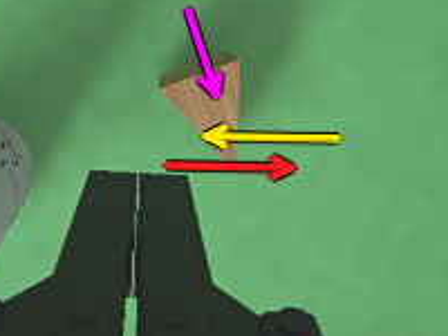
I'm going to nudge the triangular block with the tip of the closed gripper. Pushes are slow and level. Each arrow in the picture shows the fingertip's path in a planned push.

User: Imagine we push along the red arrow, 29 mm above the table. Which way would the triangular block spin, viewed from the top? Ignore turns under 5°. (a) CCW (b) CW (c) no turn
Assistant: a

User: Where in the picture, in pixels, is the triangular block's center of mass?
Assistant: (207, 99)

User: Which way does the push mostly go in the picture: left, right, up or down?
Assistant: right
